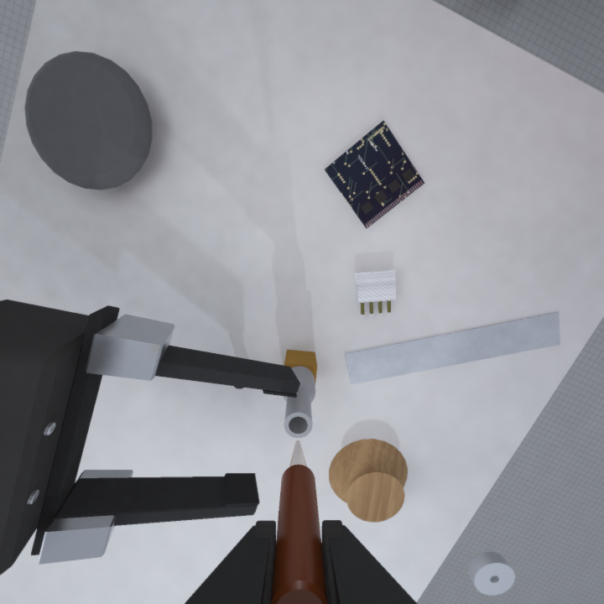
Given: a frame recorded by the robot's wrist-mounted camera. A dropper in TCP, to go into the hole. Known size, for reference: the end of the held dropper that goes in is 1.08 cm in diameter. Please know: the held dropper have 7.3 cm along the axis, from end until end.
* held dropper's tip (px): [297, 442]
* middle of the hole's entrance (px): [298, 425]
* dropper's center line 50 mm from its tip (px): [298, 527]
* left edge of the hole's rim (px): [288, 425]
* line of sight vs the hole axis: 37°
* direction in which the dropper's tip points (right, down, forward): [-0.02, 0.00, 1.00]
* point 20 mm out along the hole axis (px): [297, 452]
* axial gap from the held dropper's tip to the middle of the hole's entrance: 7 mm
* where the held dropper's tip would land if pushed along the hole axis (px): [298, 433]
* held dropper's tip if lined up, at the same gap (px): [298, 434]
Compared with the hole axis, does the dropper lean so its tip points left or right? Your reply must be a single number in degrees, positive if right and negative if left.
-1
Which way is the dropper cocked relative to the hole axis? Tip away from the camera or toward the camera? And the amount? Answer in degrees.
away, 9°
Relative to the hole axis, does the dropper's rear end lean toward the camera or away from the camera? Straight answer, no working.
toward
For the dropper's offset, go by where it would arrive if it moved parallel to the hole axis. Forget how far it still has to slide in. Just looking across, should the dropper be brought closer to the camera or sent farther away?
closer
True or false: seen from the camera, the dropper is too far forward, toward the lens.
False
